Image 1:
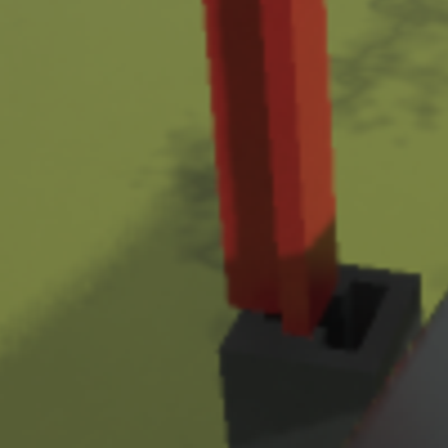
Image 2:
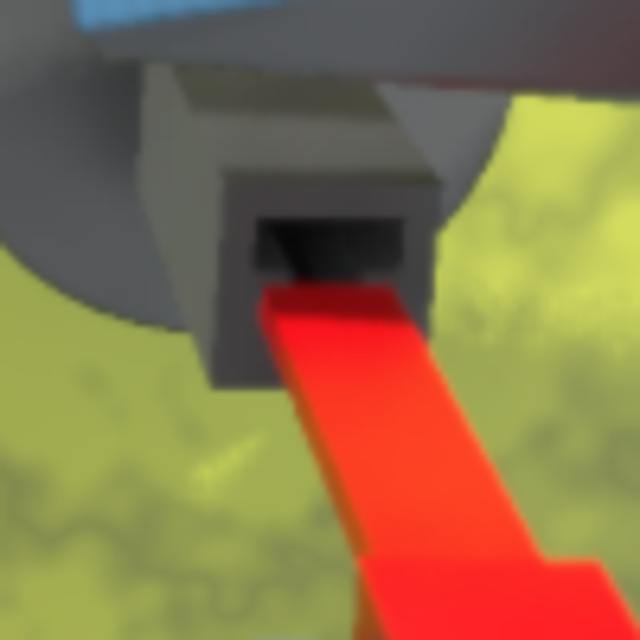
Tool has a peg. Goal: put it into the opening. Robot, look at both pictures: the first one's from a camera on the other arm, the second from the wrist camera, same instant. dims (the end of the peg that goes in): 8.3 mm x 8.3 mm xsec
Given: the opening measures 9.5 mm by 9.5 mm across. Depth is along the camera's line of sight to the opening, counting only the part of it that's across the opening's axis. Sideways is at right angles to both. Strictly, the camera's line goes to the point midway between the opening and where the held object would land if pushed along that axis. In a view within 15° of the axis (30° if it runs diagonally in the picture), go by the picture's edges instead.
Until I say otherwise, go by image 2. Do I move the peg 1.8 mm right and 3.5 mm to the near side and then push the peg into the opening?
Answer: Yes. It's already straight, so go ahead.
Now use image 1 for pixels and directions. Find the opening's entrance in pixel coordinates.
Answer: (322, 310)
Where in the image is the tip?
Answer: (279, 303)
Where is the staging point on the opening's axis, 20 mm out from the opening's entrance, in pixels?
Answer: (310, 114)
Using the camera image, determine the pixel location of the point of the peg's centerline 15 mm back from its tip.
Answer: (269, 157)
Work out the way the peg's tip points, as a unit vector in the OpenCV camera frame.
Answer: [0.00, 0.89, 0.46]
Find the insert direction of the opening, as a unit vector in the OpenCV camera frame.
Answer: [0.01, 0.88, 0.47]
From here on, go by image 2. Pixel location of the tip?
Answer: (322, 346)
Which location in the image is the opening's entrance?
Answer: (325, 288)
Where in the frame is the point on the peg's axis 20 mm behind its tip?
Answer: (369, 449)
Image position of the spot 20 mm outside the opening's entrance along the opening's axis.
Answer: (375, 386)
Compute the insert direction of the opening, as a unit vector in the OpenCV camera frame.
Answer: [0.05, -0.34, 0.94]
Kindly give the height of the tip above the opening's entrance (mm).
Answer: 0.2
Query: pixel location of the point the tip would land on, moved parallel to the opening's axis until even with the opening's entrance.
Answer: (322, 345)
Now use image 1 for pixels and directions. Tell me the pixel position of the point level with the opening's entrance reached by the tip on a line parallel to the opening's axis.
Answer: (279, 305)
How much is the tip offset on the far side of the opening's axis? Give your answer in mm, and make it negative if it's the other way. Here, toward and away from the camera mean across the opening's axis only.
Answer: 1.3
